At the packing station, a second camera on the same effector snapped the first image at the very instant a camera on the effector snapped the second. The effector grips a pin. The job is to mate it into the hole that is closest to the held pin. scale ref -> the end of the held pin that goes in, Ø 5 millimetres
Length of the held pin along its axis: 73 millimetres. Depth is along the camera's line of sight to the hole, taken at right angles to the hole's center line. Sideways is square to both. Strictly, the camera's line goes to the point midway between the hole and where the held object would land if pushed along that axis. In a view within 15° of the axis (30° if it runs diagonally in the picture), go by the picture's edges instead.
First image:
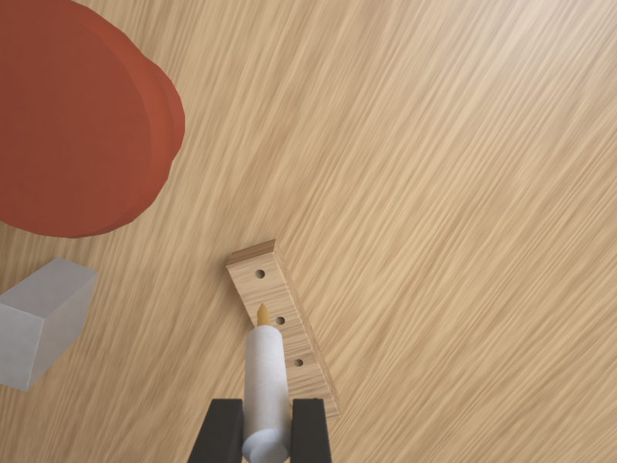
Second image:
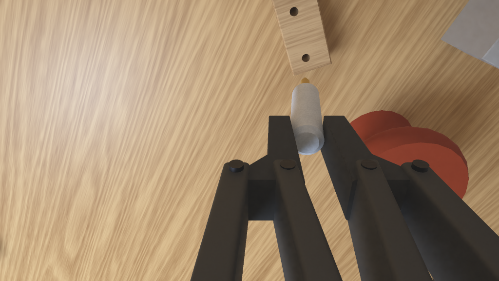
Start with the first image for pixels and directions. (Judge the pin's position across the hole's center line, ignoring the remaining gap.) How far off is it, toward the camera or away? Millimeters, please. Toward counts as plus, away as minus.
+3.5 mm

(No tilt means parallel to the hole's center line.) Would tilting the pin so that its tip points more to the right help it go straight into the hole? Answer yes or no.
yes

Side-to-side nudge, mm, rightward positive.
-4.4 mm

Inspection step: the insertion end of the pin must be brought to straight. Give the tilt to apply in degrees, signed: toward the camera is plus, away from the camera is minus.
2°

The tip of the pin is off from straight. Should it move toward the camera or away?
toward

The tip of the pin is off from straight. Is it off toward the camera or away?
away
